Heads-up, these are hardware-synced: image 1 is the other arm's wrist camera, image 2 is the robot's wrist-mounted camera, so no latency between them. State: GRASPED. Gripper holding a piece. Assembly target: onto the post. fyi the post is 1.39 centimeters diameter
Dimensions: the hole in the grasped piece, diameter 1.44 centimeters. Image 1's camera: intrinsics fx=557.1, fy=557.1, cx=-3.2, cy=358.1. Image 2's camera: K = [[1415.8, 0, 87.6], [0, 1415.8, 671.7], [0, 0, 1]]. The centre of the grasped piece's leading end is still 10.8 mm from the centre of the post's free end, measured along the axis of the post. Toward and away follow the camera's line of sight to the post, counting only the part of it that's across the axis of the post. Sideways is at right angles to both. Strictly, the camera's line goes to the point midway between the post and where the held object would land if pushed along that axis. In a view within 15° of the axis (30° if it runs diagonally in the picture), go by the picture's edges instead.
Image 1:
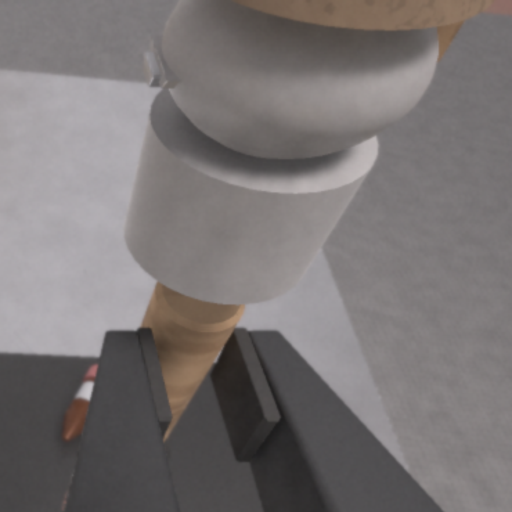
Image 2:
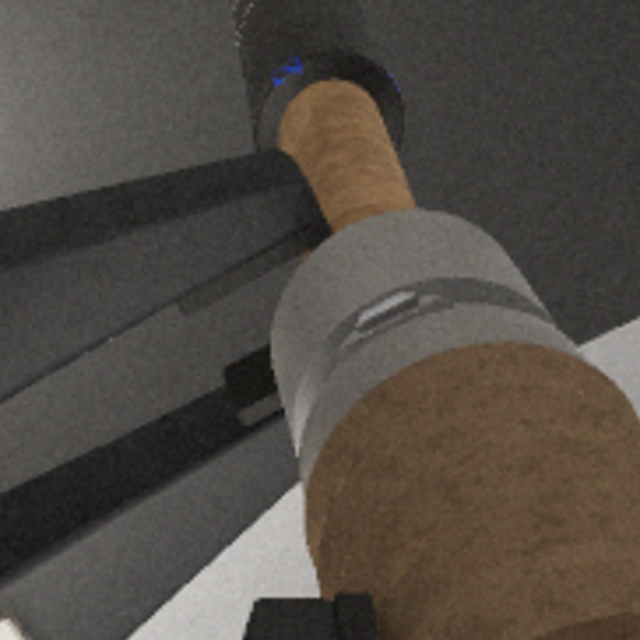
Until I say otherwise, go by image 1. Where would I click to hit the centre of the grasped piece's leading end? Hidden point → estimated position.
[213, 238]

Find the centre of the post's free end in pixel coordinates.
[201, 292]

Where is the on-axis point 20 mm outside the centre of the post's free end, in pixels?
[250, 190]

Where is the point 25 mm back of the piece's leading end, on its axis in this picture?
[288, 55]

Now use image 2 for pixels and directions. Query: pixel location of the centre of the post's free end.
[380, 304]

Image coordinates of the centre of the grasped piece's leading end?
[396, 334]

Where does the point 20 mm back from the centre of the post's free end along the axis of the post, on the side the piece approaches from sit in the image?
[406, 392]

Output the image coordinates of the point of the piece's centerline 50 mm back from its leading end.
[528, 618]

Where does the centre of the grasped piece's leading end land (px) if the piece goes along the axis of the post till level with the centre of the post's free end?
[382, 289]

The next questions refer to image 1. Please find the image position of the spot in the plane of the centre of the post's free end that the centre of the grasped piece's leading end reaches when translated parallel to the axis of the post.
[190, 288]

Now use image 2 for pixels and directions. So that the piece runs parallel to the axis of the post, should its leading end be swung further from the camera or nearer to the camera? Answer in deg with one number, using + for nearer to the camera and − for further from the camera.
0.6
